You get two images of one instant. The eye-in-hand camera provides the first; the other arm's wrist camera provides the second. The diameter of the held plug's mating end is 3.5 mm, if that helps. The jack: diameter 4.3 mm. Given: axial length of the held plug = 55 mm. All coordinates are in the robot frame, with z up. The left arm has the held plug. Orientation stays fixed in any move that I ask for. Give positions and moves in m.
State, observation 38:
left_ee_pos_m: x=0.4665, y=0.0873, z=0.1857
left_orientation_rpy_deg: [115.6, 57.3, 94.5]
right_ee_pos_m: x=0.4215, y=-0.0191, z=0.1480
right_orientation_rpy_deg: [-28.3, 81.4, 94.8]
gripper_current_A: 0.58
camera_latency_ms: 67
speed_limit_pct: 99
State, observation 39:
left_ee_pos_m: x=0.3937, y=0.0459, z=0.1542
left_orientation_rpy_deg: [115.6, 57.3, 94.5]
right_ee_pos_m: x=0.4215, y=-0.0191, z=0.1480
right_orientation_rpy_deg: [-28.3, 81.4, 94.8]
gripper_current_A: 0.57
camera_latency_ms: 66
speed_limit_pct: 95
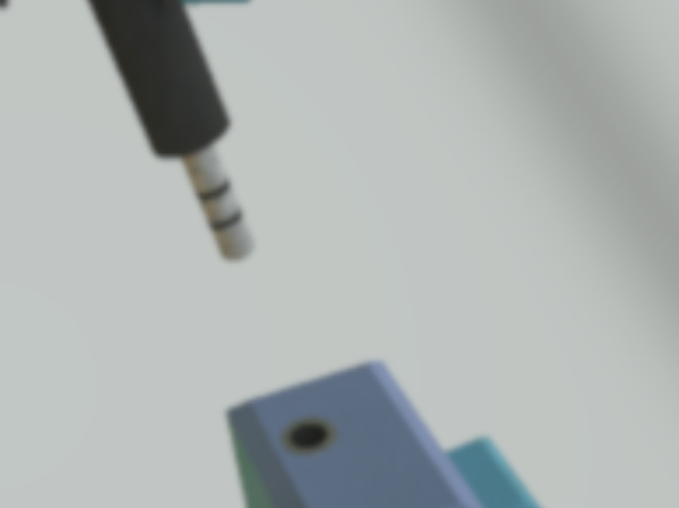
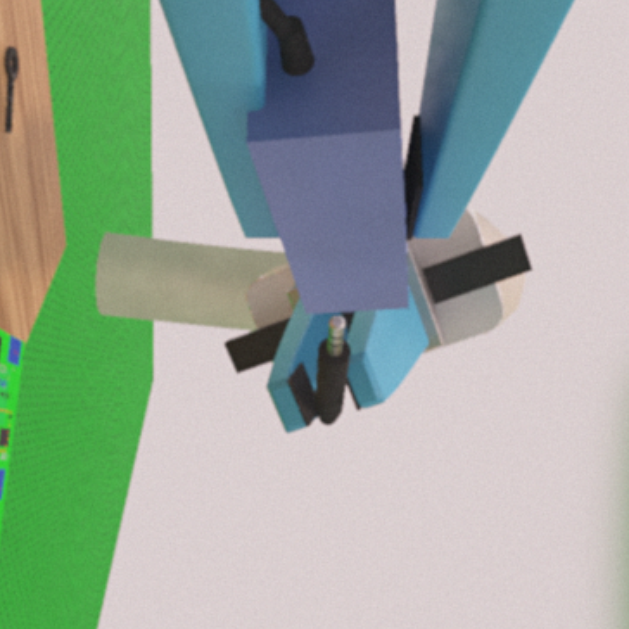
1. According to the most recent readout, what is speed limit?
95%
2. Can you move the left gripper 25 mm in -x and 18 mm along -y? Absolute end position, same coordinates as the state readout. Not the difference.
x=0.3687, y=0.0279, z=0.1542
